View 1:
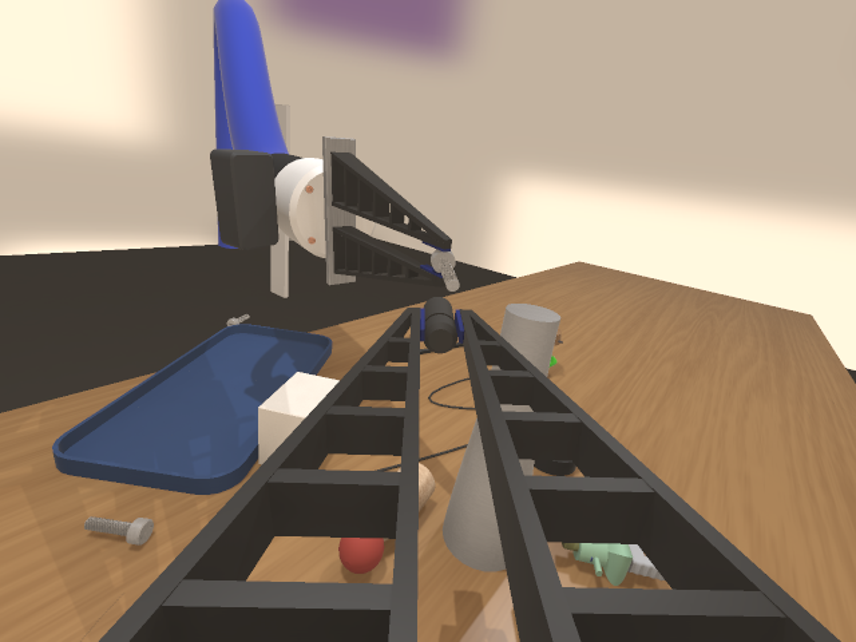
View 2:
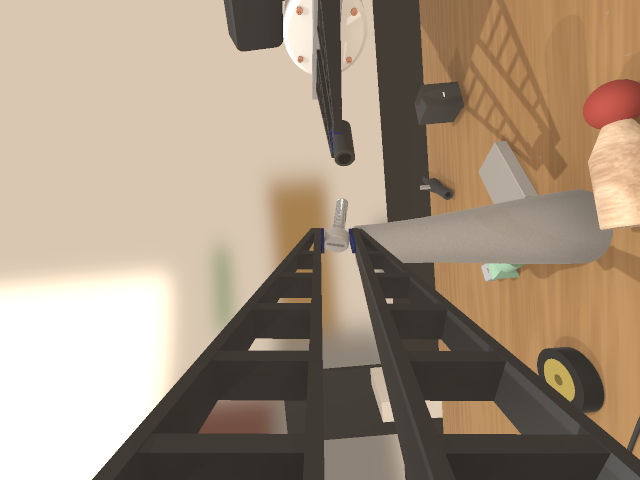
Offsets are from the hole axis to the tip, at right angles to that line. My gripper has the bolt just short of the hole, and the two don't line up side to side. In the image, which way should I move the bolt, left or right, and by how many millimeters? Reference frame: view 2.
Right, 3.7 mm

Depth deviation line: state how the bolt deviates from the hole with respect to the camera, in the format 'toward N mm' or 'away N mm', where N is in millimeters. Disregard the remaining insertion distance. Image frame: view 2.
away 6.8 mm

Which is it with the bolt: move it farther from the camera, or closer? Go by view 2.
Move it closer to the camera, 6.8 mm.

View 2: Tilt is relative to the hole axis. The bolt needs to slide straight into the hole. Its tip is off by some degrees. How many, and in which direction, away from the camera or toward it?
10 degrees, away from the camera.

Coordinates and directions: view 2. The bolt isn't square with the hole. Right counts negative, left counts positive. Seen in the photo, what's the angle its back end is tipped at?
9°

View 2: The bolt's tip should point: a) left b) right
a

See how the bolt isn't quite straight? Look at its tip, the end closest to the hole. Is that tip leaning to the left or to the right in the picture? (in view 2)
Right
